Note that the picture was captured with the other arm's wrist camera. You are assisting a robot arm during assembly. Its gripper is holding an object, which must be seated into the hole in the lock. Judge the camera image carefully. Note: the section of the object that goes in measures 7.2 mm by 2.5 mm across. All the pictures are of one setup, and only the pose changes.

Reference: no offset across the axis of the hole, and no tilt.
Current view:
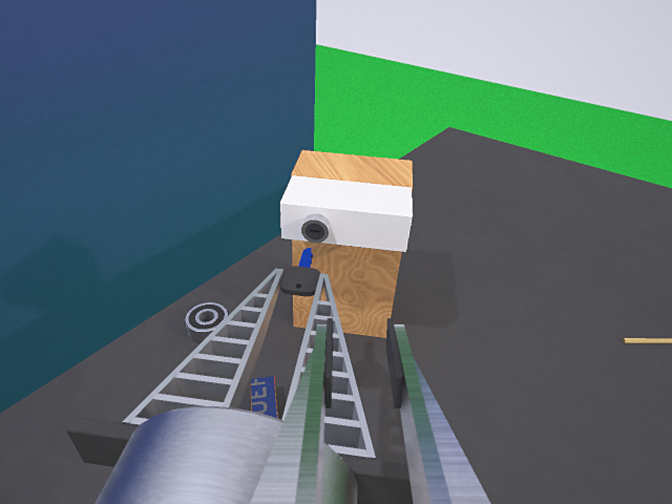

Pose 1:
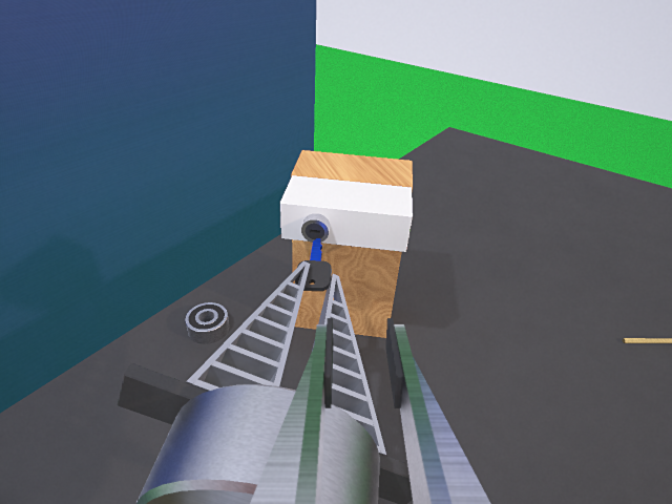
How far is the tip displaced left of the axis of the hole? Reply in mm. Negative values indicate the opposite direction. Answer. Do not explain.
-4.0

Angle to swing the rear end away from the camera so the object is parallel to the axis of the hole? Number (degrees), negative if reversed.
-10

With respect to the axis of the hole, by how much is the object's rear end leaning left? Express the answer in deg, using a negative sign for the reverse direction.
-5

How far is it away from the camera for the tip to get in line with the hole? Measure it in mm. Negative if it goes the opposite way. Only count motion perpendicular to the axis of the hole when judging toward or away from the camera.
-2.6
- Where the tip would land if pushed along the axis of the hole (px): [319, 236]
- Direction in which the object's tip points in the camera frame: [0.08, -0.73, 0.68]

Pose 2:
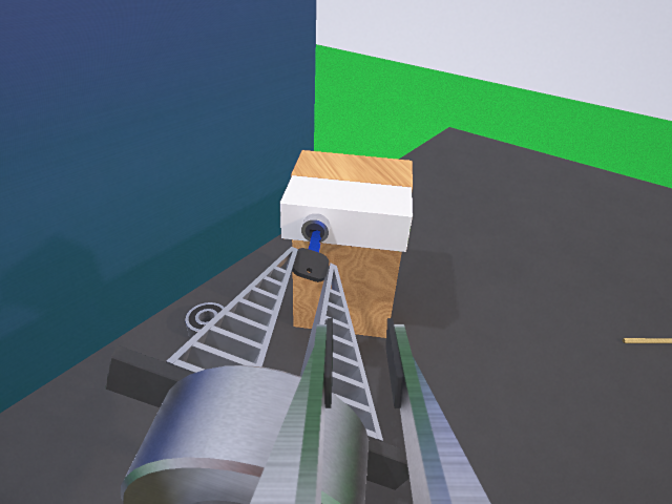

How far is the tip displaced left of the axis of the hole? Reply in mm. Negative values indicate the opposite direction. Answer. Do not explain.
-2.1

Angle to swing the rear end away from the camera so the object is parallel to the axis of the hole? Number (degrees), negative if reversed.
-7

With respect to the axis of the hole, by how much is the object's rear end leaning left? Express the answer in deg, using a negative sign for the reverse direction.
-2

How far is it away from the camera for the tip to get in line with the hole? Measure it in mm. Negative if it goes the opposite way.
0.8
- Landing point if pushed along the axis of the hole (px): [318, 231]
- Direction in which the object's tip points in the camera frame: [0.12, -0.68, 0.72]

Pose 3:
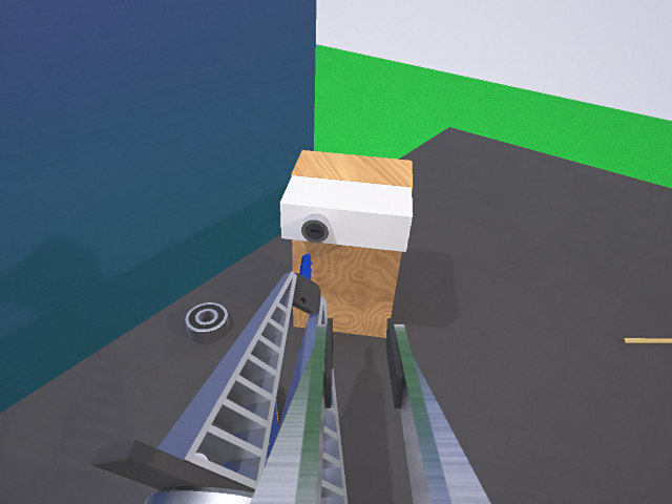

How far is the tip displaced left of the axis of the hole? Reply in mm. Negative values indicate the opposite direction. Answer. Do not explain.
-0.1

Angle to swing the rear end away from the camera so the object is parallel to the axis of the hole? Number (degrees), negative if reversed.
-6

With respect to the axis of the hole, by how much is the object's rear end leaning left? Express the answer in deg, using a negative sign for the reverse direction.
-6
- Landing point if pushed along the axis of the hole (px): [315, 231]
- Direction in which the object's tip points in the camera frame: [0.05, -0.69, 0.72]

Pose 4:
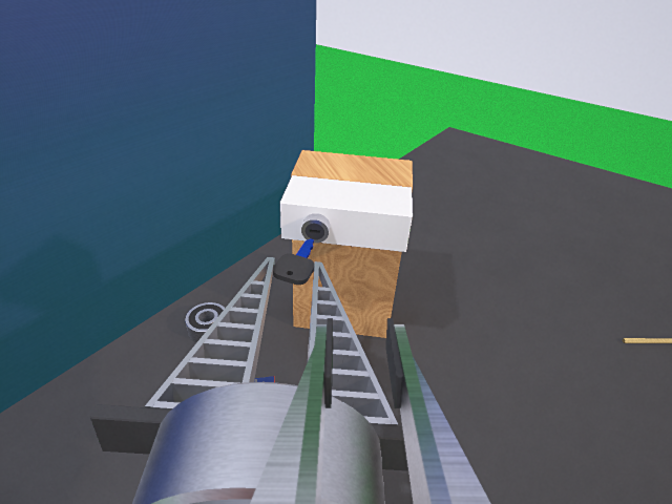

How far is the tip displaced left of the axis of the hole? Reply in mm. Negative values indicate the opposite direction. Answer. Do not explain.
0.0

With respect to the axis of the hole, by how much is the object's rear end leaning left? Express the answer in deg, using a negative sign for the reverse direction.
11

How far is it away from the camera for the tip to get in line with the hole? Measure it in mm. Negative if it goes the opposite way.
-0.1
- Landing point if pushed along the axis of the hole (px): [314, 231]
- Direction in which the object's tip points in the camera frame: [0.31, -0.56, 0.77]

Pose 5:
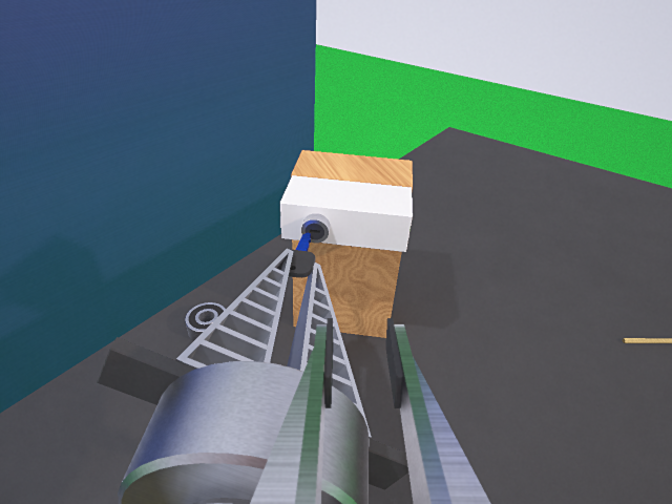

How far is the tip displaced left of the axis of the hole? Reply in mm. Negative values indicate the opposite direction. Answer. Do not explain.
3.3

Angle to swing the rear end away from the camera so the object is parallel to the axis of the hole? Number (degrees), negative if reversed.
-3

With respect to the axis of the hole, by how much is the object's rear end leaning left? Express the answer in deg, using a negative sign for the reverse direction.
4

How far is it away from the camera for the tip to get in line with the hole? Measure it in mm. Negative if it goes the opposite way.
-2.3
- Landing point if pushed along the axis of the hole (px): [309, 232]
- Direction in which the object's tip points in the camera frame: [0.21, -0.60, 0.77]

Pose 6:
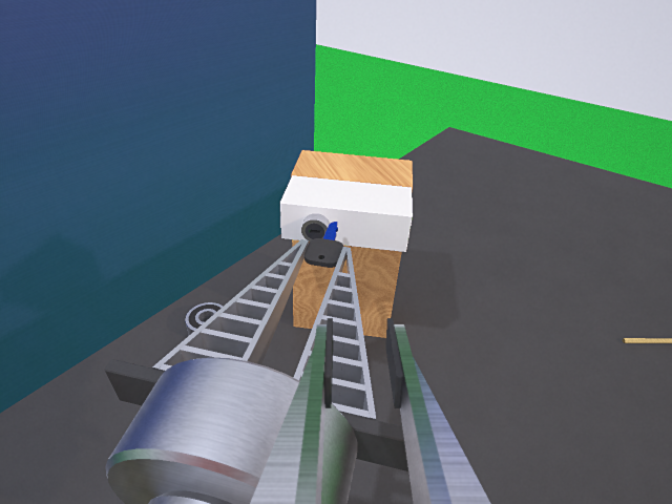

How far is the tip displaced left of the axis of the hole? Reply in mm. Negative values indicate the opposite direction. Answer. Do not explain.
-12.0

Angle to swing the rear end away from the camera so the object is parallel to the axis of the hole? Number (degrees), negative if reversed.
-5

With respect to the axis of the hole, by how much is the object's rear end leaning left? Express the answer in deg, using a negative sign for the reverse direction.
5

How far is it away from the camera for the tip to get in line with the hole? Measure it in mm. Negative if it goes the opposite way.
11.0
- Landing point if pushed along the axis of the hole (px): [335, 222]
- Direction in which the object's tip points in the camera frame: [0.22, -0.62, 0.75]

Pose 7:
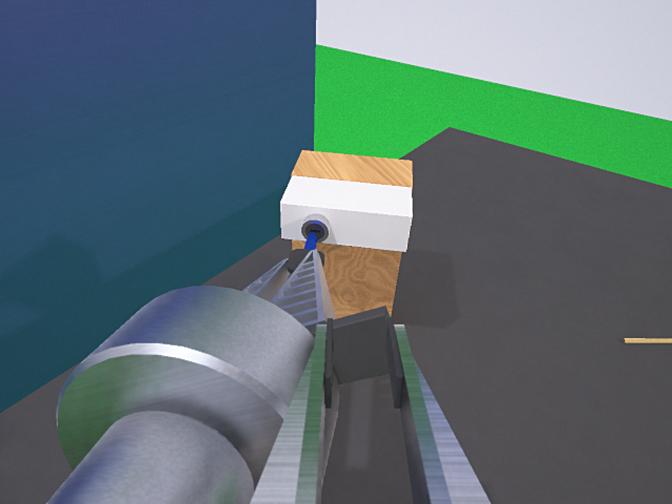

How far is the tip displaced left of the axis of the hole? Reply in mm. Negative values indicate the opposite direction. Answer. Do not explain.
-0.1

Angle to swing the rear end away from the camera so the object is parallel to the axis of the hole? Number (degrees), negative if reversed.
0

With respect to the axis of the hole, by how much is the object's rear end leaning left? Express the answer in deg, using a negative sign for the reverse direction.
0

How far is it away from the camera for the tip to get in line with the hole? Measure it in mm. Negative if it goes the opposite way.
0.0
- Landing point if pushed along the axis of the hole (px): [315, 231]
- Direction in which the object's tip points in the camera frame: [0.12, -0.59, 0.80]
